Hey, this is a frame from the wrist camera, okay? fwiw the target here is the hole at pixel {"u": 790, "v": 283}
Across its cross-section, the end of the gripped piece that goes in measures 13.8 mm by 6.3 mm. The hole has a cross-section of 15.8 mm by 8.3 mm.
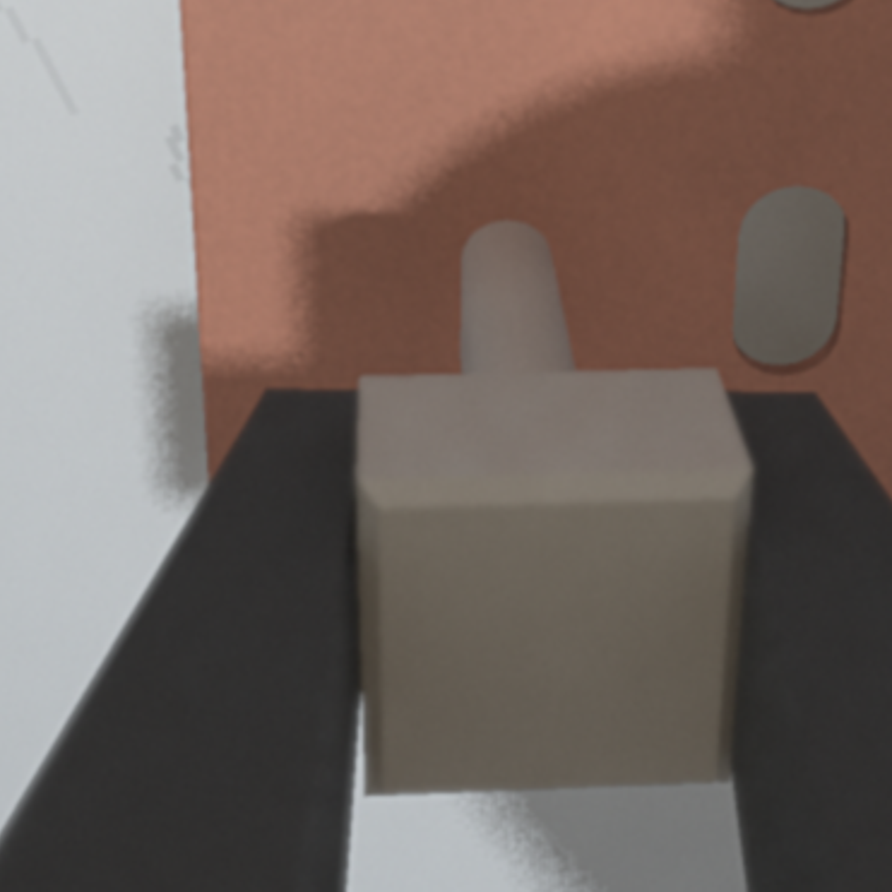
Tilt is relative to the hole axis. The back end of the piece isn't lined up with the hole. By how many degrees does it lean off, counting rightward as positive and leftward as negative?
+2°

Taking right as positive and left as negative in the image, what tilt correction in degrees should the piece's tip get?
2°

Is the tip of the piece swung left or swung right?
It's swung left.

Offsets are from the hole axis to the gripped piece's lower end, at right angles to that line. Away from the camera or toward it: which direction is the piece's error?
Toward the camera.

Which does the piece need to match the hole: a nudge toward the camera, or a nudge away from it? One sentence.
It needs a nudge away from the camera.

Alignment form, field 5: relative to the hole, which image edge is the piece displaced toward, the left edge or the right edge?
Left edge
